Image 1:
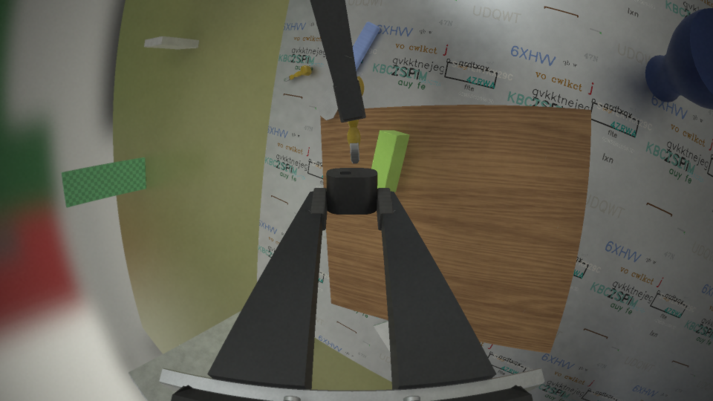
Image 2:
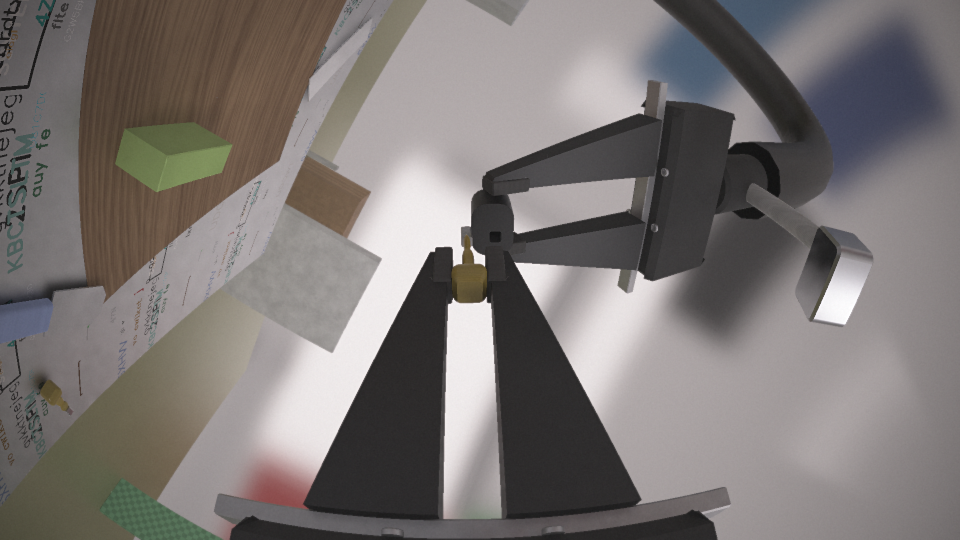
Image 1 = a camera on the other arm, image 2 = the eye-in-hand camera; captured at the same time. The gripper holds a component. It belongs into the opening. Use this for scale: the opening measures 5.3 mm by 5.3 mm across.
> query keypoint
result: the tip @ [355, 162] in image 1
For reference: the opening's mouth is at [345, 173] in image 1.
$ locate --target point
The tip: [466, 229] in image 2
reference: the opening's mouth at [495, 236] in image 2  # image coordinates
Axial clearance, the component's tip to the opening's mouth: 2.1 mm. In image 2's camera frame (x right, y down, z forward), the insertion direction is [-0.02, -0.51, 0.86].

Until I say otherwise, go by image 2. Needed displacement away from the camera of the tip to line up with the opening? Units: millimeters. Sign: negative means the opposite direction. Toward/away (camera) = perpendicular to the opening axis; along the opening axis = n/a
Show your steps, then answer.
Image 2: tip at [466, 229], opening at [495, 236]
Image 1: tip at [355, 162], opening at [345, 173]
Let g be the gap along the axis, d the offset away from image 2's camera, and s the offset to the right in image 2
s ≈ -12.5 mm
In image 2 it looks -5.1 mm out along the axis: 0.45 g + 0.89 d + 0.07 s = -5.1
In image 1 it looks 5.3 mm out along the axis: 0.97 g - 0.01 d - 0.25 s = 5.3
Solving: g = 2.2 mm, d = -5.9 mm
=> 5.9
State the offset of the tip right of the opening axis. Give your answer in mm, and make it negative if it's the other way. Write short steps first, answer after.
Tip at [466, 229], opening at [495, 236]
Gap along the axis ≈ 2.1 mm
Pushed straight in, it lands at [466, 226]
Its miss has a component of 28.6 px left
Scale that way ≈ 2.29 px/mm
Offset = 28.6 / 2.29 = 12.5 mm
=> -12.5
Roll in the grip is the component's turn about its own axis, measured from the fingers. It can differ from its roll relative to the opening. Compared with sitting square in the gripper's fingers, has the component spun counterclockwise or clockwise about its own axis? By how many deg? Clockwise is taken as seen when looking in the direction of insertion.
0 degrees
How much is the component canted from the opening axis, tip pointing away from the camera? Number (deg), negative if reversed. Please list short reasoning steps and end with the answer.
If it were straight, the component would be seen about 25° from end-on
It's seen about 29° from end-on
Its back end leans 29 - 25 = 4° away from the camera, so its tip points towards the camera
=> -4
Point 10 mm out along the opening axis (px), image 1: [345, 152]
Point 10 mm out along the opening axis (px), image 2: [496, 247]
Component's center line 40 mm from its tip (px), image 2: [469, 284]
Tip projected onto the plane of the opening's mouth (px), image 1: [355, 166]
